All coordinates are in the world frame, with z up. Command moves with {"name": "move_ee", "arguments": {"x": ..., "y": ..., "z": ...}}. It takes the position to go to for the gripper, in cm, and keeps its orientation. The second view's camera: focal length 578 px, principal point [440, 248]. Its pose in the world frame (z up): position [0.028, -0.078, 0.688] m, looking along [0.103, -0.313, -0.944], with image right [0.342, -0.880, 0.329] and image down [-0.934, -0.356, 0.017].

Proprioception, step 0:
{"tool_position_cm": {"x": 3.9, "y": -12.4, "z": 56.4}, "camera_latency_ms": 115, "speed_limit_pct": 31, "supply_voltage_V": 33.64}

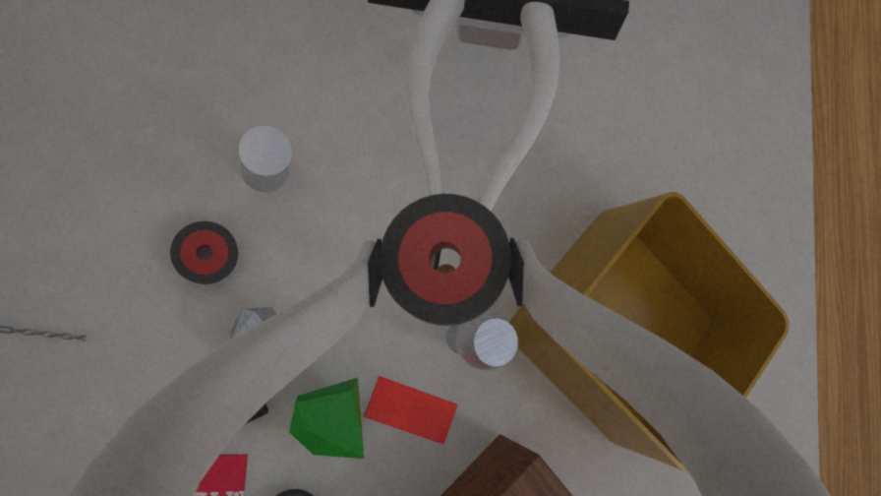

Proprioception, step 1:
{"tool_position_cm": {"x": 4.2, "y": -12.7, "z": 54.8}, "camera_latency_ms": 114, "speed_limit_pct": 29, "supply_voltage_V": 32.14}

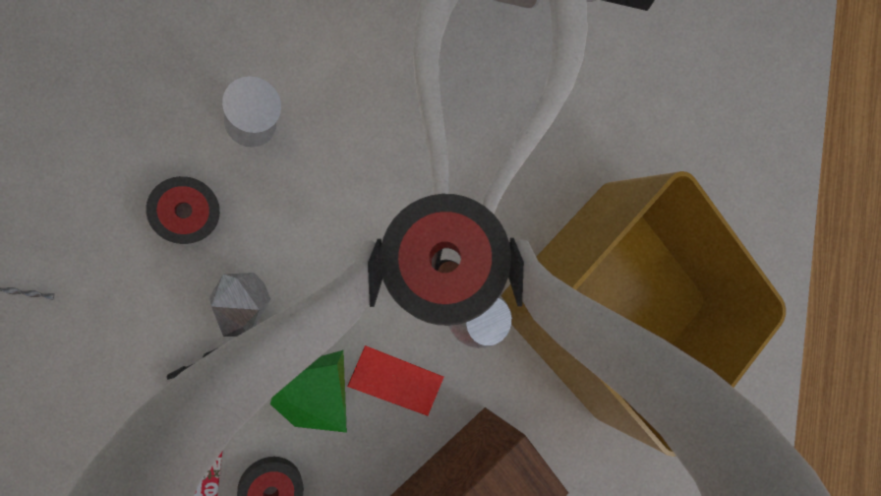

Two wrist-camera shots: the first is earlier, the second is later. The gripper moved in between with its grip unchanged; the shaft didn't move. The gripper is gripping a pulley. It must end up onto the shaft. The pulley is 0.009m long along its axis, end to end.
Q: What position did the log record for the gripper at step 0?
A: {"x": 3.9, "y": -12.4, "z": 56.4}
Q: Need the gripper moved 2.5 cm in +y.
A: {"name": "move_ee", "arguments": {"x": 4.2, "y": -10.2, "z": 54.8}}
